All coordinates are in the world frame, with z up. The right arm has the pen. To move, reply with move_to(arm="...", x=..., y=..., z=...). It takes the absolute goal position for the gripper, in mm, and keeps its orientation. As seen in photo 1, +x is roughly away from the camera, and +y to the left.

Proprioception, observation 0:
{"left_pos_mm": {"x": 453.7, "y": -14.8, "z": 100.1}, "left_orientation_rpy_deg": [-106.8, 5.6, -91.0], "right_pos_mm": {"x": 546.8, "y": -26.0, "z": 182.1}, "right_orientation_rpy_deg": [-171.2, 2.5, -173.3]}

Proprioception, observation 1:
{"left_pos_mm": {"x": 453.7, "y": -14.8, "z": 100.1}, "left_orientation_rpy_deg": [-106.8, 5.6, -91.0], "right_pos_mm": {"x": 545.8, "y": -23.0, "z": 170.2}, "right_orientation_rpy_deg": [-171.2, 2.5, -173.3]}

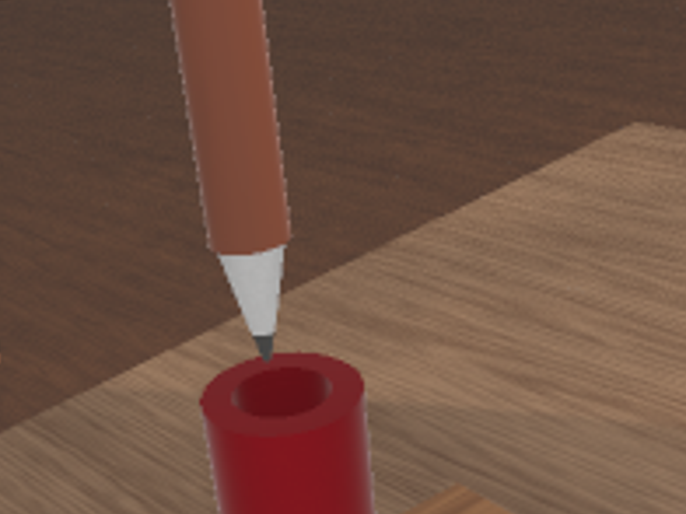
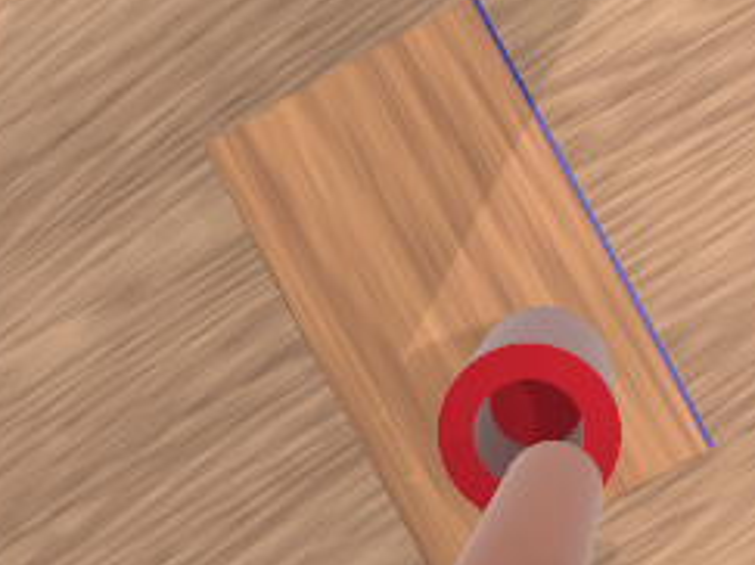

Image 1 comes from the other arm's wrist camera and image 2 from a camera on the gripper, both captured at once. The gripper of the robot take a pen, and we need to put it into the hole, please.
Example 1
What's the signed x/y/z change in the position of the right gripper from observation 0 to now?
{"x": -1.0, "y": 3.0, "z": -11.9}

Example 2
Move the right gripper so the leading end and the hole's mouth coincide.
move_to(arm="right", x=550.4, y=-24.3, z=162.5)

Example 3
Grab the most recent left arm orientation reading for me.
[-106.8, 5.6, -91.0]
